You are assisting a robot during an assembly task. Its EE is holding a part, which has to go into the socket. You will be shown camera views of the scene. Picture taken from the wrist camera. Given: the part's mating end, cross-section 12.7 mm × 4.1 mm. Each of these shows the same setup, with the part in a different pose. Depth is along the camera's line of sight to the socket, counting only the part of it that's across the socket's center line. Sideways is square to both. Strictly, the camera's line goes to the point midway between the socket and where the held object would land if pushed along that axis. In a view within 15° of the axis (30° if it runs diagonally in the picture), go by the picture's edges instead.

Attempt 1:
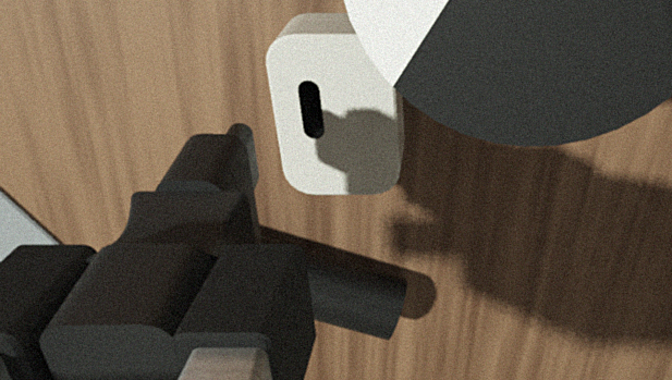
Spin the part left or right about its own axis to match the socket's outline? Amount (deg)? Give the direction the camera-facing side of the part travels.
2.0° left

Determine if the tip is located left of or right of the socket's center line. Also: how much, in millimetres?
6.9 mm left

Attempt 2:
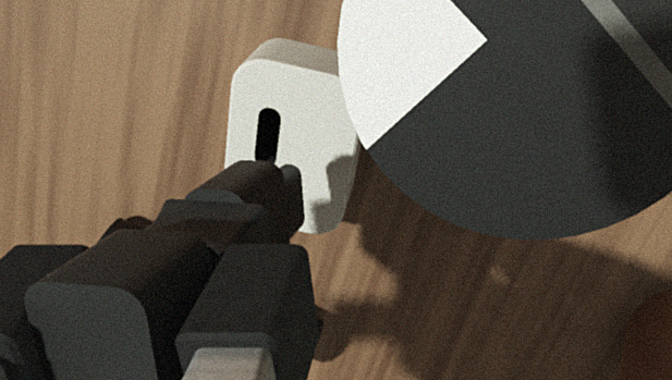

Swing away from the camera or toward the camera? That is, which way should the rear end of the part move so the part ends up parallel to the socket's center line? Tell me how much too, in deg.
3.1° away

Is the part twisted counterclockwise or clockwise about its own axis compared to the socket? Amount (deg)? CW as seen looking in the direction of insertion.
13.7° counterclockwise

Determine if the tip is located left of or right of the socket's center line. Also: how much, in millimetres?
9.1 mm right

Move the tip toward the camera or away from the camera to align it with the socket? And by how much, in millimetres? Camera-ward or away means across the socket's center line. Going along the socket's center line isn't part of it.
1.2 mm toward

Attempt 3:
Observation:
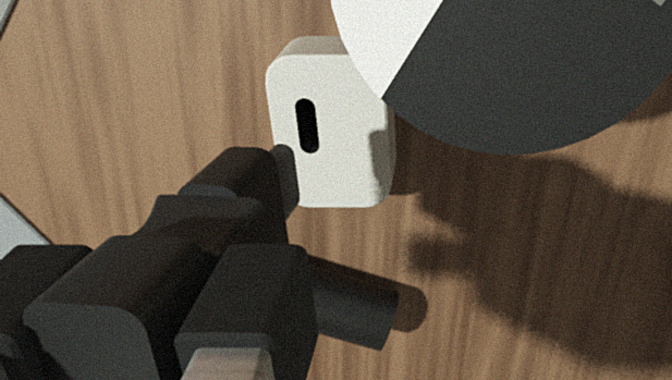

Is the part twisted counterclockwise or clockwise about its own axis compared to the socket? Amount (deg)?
1.0° counterclockwise

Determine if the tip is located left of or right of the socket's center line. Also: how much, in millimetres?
0.8 mm right

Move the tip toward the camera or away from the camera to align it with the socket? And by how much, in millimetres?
1.7 mm away
